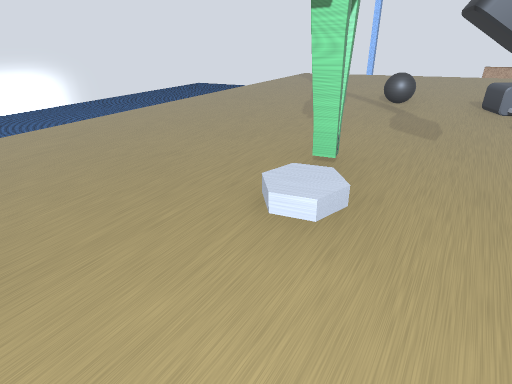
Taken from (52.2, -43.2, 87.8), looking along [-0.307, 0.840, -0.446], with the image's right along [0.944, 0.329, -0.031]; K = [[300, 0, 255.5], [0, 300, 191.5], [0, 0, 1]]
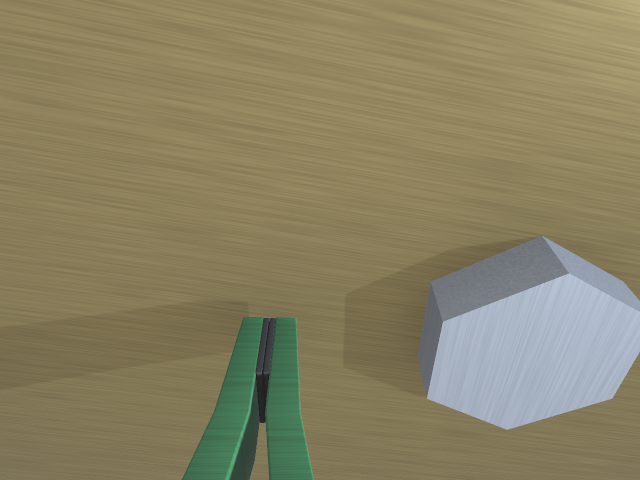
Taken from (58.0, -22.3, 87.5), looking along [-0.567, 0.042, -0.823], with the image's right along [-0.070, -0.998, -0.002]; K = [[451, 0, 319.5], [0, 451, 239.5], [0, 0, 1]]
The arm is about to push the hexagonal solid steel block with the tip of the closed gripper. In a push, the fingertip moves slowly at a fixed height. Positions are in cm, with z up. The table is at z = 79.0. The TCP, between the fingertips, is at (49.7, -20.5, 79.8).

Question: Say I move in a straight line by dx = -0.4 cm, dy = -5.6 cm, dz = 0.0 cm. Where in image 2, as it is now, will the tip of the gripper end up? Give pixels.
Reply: (500, 345)

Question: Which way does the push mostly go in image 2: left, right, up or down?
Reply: right

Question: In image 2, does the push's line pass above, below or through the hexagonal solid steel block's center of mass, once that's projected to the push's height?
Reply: Through it

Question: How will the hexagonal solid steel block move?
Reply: It slides along with almost no turn.

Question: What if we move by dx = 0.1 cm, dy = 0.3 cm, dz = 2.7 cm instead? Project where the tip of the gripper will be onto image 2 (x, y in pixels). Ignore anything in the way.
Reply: (240, 447)
